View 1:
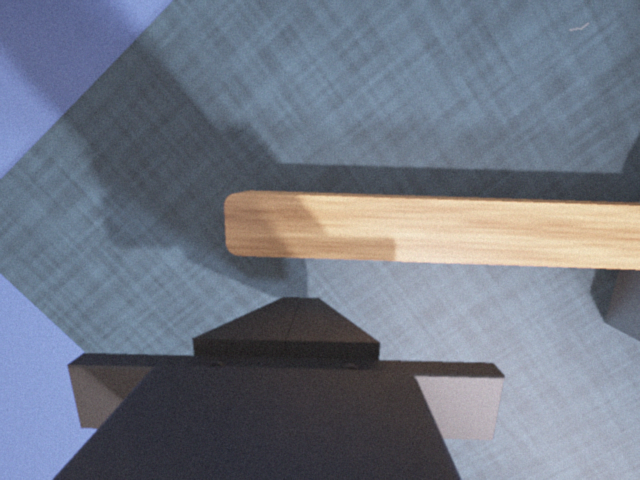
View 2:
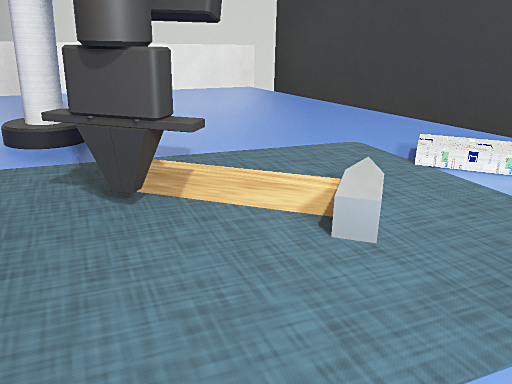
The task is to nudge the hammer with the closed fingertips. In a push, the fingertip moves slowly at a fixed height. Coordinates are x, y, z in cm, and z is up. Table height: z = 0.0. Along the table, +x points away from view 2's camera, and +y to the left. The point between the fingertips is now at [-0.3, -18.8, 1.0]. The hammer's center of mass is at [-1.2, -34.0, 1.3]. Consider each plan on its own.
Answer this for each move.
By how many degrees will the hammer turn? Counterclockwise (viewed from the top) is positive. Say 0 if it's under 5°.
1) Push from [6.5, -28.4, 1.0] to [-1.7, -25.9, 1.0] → 34
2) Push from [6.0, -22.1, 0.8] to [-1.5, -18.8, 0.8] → 27
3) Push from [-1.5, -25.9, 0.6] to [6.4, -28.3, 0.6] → -45
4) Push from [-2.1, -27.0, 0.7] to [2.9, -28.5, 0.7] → -31
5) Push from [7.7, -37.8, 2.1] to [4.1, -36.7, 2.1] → 0
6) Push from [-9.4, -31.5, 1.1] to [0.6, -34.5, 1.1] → 0
